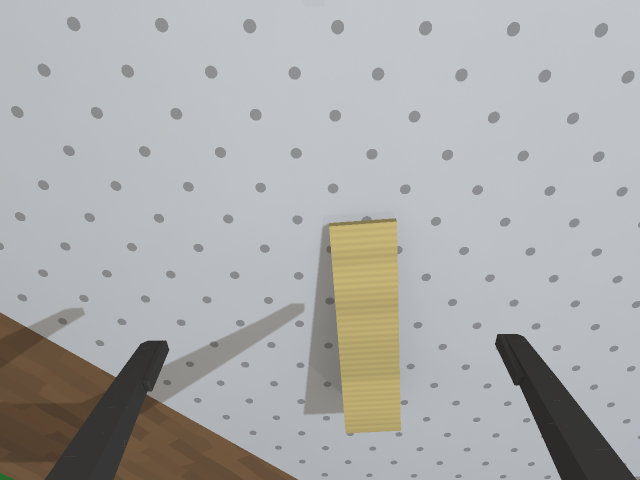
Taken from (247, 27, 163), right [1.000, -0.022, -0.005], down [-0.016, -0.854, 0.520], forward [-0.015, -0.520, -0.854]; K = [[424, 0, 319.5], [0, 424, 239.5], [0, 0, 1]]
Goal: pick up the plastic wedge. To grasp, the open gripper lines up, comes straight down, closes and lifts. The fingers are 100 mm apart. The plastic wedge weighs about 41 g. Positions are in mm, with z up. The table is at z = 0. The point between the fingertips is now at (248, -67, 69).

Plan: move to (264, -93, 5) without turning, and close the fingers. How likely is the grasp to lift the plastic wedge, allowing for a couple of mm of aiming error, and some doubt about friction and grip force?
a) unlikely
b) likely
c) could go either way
c

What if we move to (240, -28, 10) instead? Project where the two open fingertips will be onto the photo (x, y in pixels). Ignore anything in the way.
(174, 157) and (440, 150)

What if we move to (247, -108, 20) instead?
(218, 332) and (438, 328)

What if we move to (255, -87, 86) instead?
(189, 433) and (527, 428)

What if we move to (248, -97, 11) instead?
(220, 299) and (438, 295)

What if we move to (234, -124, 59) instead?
(171, 431) and (423, 428)
